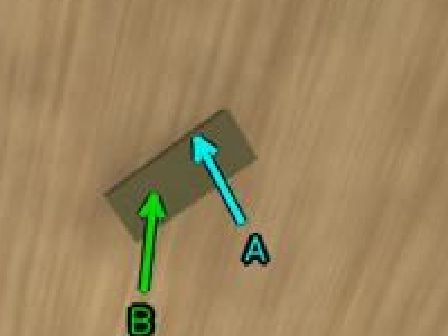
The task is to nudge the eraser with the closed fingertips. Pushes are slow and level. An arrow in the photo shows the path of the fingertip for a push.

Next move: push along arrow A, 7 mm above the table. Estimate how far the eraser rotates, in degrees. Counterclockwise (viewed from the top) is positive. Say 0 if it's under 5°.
47
